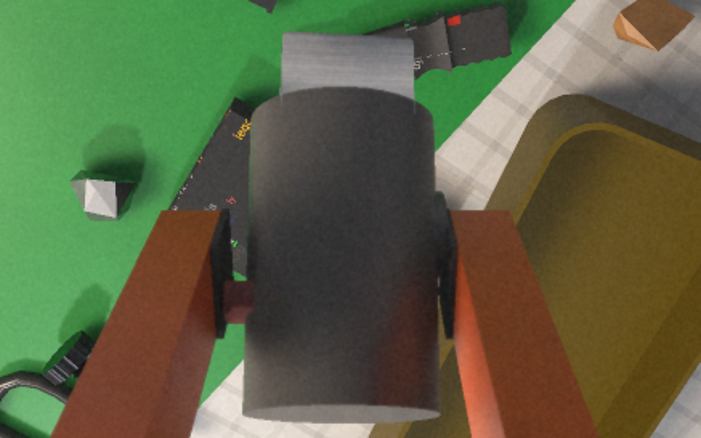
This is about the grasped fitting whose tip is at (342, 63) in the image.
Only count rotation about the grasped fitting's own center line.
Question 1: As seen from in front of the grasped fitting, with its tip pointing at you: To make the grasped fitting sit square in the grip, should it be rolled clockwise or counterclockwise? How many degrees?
clockwise, 5 degrees
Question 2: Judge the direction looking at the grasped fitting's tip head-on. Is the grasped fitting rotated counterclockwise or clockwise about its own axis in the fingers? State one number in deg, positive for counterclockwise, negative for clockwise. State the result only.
5
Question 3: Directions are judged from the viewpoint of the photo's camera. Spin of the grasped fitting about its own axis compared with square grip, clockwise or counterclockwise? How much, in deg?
clockwise, 5 degrees
